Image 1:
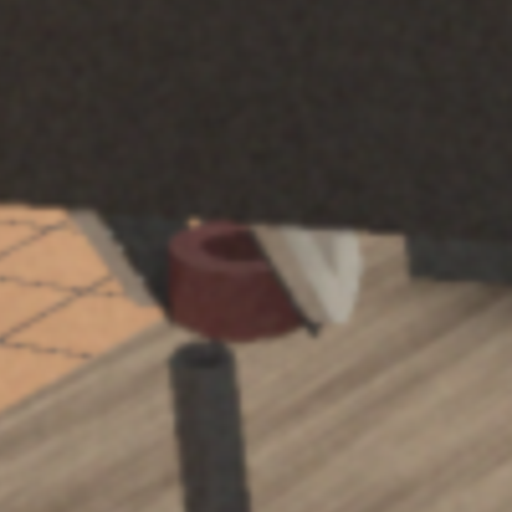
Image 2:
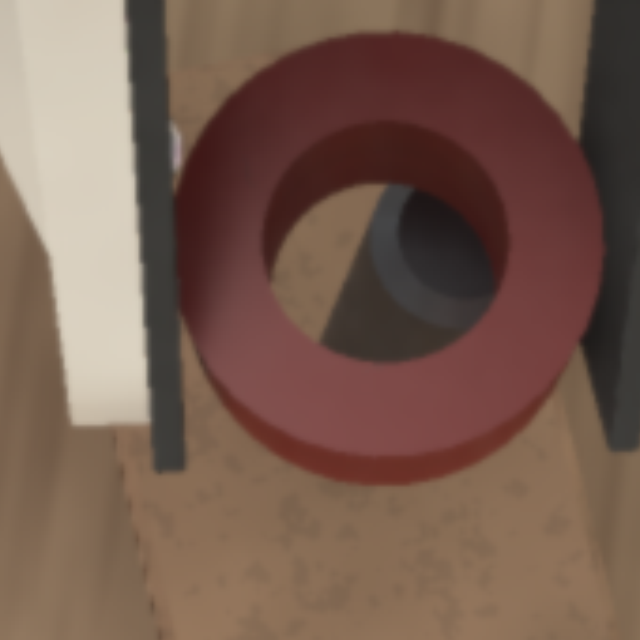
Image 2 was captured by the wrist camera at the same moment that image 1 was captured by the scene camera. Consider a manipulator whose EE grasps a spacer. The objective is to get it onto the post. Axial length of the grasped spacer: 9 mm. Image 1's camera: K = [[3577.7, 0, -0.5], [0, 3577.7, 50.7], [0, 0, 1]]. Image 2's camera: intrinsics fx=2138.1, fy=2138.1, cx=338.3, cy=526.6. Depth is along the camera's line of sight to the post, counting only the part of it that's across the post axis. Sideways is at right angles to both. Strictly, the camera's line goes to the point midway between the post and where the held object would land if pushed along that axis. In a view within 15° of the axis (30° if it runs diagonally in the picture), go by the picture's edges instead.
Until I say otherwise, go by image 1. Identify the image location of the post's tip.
(200, 348)
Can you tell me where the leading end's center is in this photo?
(241, 315)
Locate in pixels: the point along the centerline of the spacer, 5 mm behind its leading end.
(241, 276)
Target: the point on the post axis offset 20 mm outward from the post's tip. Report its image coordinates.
(184, 190)
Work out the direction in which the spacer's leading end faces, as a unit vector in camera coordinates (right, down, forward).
[0.03, 0.95, 0.32]
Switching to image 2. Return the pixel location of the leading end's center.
(383, 292)
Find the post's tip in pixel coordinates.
(464, 233)
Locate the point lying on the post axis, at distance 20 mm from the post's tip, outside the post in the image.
(548, 95)
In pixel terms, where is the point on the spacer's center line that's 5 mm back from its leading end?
(384, 265)
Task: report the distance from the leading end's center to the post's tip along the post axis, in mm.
3.3
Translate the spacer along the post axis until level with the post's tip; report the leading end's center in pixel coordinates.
(375, 308)
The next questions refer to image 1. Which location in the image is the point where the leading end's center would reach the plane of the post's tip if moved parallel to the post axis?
(243, 340)
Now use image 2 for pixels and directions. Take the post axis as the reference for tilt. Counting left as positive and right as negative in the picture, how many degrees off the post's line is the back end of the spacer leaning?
5°
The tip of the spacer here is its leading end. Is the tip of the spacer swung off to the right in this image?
Yes.
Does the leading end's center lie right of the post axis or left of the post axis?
left
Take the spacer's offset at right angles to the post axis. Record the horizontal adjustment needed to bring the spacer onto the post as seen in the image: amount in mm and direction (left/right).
1.8 mm right
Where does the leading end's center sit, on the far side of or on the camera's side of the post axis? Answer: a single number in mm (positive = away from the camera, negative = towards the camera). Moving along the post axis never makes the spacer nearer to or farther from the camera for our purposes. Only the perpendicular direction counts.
-5.1
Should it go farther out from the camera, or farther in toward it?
Farther out from the camera, 5.1 mm.
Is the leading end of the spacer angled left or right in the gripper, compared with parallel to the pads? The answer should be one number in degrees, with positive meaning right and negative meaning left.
4
